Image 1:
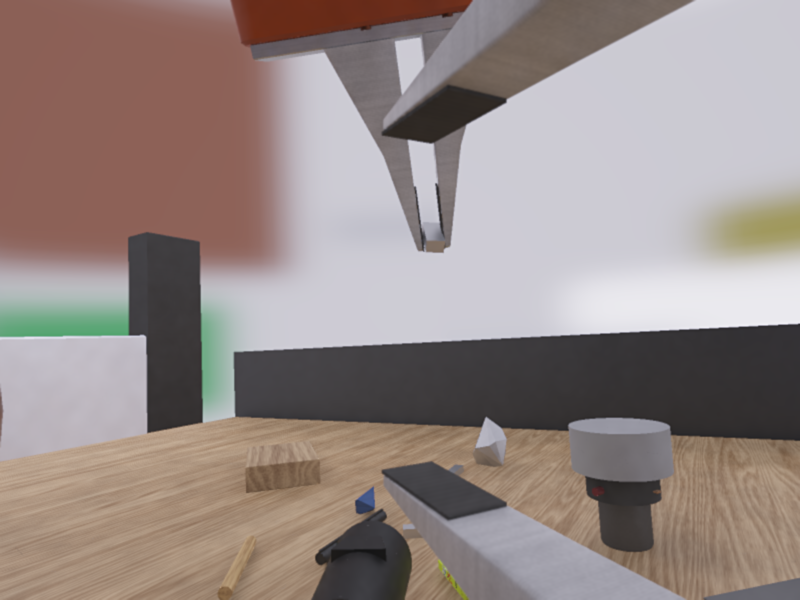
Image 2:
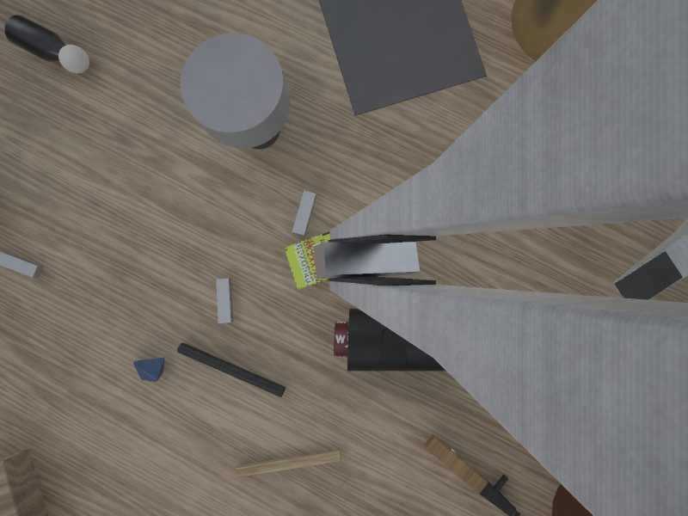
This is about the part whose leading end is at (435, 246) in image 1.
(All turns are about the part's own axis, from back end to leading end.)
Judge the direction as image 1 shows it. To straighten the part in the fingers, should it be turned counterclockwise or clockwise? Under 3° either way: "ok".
Counterclockwise
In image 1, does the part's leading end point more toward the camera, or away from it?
Toward
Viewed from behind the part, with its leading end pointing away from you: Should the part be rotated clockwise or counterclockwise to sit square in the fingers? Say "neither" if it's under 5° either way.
Clockwise
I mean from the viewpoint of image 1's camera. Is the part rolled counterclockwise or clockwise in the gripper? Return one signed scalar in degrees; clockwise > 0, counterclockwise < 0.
11.5
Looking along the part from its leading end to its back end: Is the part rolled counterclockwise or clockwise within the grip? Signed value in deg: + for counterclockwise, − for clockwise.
-11.5
